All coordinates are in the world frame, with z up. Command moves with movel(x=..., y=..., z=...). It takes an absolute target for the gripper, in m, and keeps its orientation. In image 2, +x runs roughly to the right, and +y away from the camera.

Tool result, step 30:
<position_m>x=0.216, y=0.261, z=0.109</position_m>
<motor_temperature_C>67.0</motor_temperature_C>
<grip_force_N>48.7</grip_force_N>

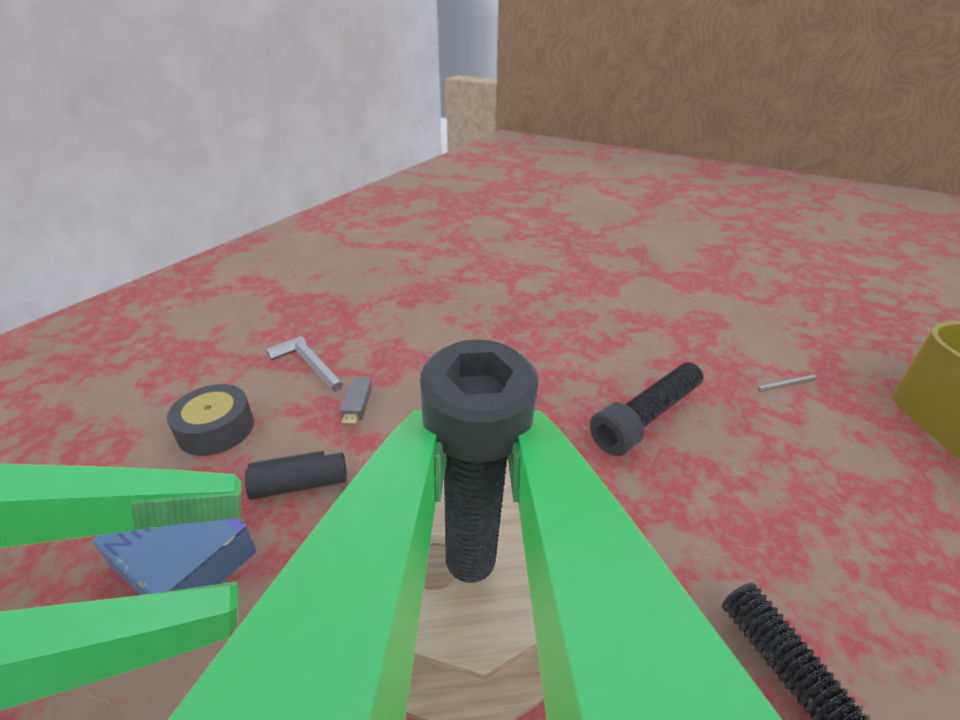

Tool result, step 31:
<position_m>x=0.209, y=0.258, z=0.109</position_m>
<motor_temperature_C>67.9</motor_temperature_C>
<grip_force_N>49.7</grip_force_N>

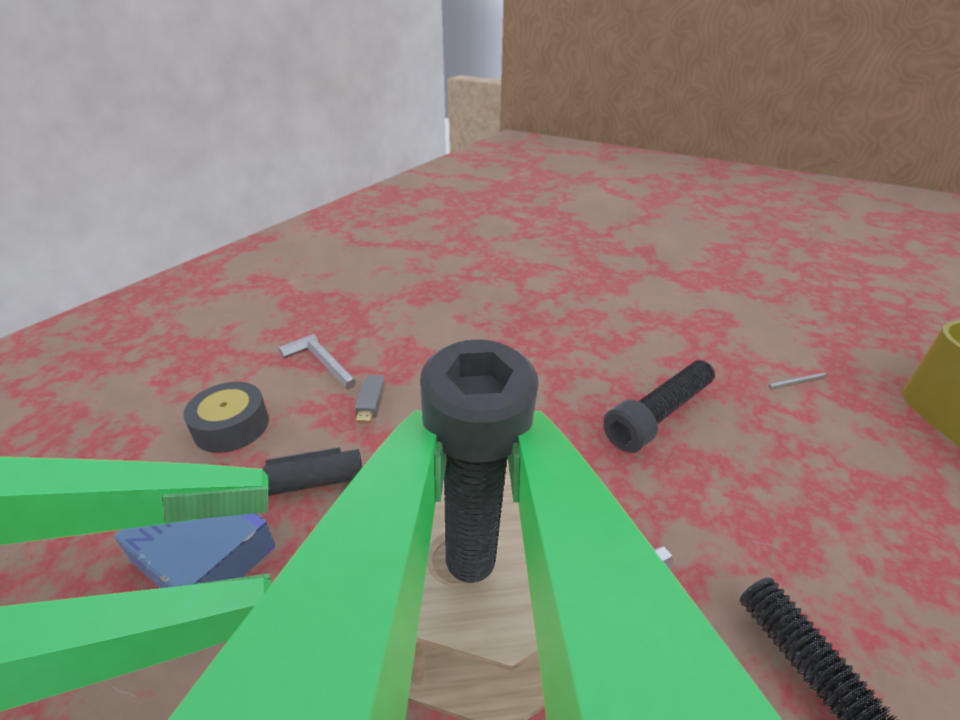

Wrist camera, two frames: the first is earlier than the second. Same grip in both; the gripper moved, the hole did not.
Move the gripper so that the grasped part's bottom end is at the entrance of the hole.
movel(x=0.205, y=0.263, z=0.103)

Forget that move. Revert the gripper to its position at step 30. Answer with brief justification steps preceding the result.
Now at x=0.209, y=0.258, z=0.109
Move by x=0.007, y=0.003, z=0.000
x: 0.209 + 0.007 = 0.216
y: 0.258 + 0.003 = 0.261
z: 0.109 + 0.000 = 0.109
Final answer: movel(x=0.216, y=0.261, z=0.109)
